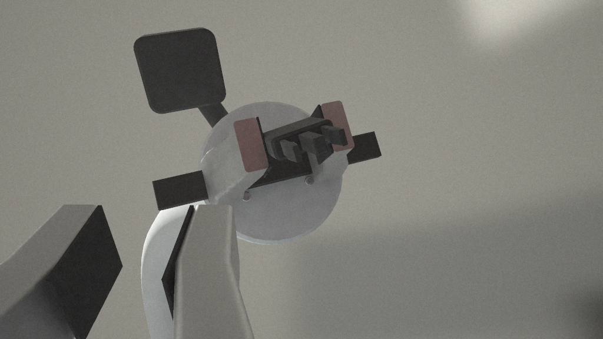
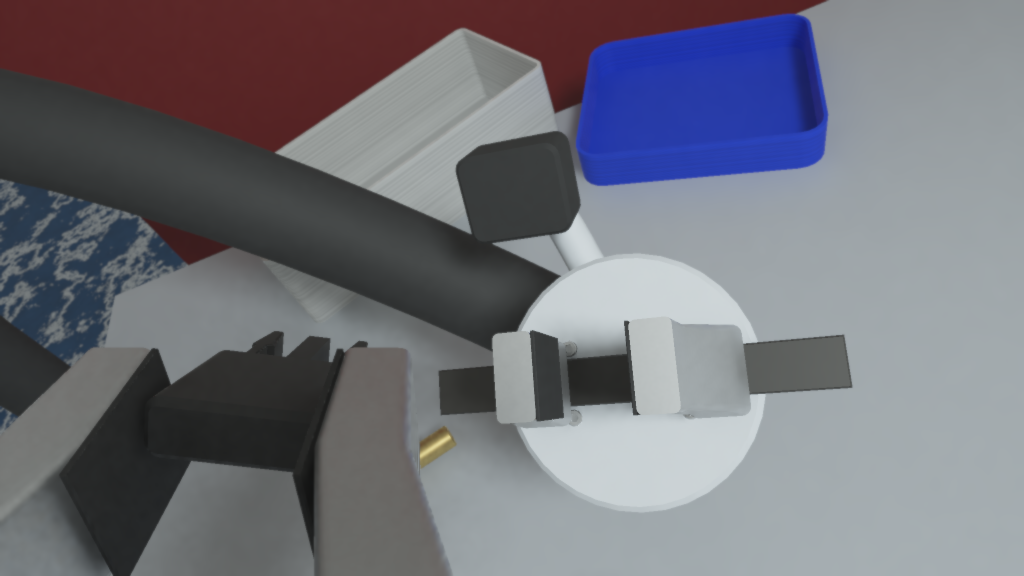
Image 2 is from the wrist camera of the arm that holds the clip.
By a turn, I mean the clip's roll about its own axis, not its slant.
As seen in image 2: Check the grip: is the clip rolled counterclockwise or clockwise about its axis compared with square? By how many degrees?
7° clockwise
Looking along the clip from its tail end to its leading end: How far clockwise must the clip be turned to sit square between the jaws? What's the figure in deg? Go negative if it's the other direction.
-7
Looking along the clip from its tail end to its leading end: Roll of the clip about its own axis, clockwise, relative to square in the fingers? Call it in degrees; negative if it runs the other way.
+7
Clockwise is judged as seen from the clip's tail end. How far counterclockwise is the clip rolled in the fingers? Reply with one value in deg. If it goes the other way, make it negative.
-7
